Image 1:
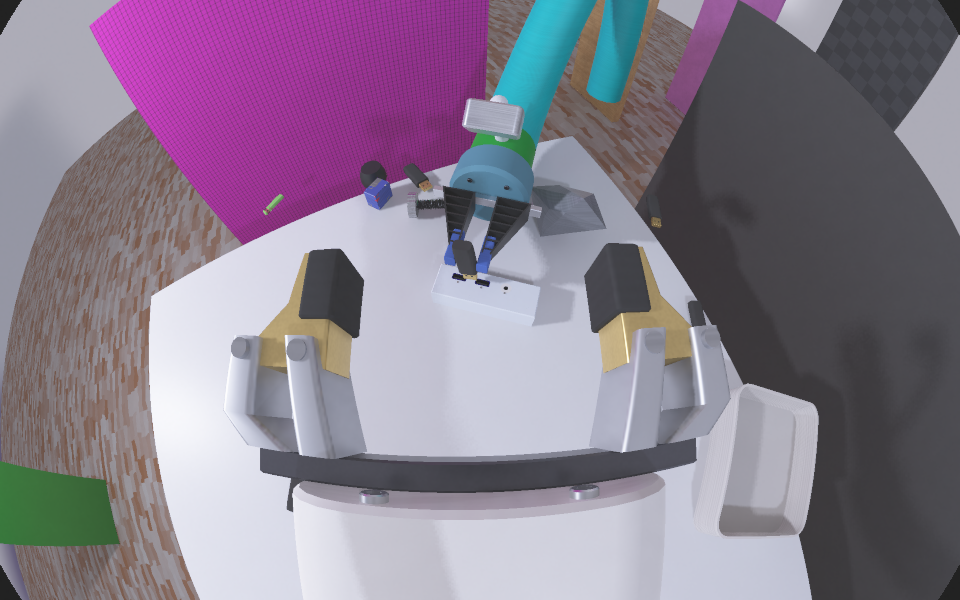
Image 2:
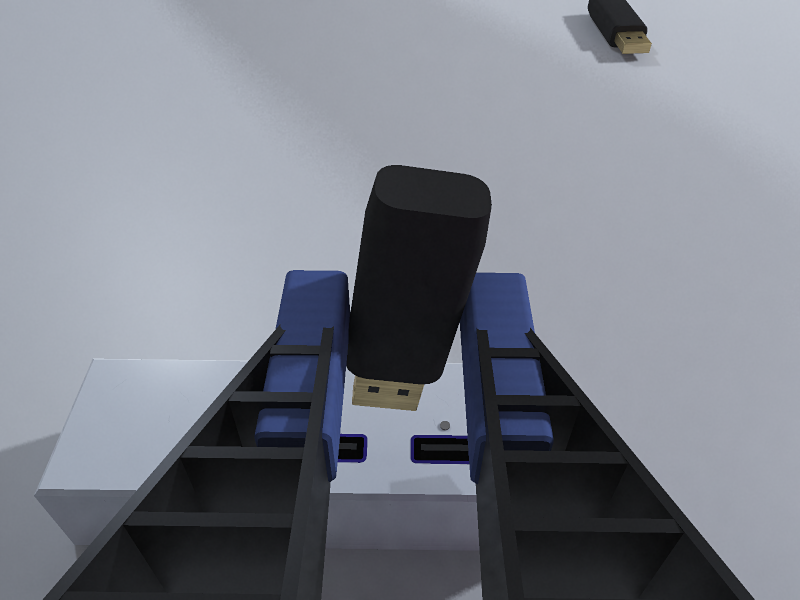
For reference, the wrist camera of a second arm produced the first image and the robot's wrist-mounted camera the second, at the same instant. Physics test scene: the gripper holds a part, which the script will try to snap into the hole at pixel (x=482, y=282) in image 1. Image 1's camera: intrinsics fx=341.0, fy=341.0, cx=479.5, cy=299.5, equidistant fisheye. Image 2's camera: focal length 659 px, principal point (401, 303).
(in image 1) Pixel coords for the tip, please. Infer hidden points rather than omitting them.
(470, 277)
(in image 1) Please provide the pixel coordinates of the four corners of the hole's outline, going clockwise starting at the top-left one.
(476, 278), (489, 281), (488, 286), (475, 283)
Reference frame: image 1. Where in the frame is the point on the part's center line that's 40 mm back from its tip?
(463, 251)
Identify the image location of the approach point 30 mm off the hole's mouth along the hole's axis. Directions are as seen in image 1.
(483, 266)
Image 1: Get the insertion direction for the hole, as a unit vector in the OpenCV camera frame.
[-0.02, 0.42, 0.91]
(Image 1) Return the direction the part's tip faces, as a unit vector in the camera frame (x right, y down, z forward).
[0.12, 0.46, 0.88]
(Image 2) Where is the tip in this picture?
(384, 398)
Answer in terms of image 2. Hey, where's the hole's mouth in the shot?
(331, 447)
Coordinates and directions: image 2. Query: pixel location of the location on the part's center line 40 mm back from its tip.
(422, 238)
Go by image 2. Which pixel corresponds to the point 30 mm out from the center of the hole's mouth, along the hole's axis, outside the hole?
(318, 348)
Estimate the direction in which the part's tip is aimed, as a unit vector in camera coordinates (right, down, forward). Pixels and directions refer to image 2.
[-0.15, 0.67, 0.72]
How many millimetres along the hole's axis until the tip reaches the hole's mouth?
12 mm
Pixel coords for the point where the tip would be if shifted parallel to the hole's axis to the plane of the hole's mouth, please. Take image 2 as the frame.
(385, 432)
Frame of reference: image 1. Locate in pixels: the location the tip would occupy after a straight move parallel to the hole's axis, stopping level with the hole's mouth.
(470, 283)
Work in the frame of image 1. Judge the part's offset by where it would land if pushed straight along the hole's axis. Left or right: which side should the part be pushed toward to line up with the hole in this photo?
right
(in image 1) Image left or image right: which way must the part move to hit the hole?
Image right
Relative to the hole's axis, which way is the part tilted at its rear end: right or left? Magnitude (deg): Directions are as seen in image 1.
Left, 8°
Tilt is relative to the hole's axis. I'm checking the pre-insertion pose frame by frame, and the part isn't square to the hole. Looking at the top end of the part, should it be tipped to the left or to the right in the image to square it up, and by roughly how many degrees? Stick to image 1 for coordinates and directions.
To the right, about 8°
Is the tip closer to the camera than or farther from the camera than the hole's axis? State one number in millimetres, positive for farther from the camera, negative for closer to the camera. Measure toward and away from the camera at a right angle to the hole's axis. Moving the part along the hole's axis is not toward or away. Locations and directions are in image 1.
-1
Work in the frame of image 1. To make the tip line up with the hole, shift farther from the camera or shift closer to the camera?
Farther
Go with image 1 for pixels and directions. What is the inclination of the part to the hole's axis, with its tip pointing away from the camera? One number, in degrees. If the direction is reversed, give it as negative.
-3
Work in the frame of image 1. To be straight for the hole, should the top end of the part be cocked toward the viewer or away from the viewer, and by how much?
Toward the viewer, 3°
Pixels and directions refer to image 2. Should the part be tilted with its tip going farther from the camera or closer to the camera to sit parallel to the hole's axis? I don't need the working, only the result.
Closer
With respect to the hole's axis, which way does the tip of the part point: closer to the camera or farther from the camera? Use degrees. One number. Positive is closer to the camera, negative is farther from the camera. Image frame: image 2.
-2
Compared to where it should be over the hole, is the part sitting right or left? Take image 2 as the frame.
right
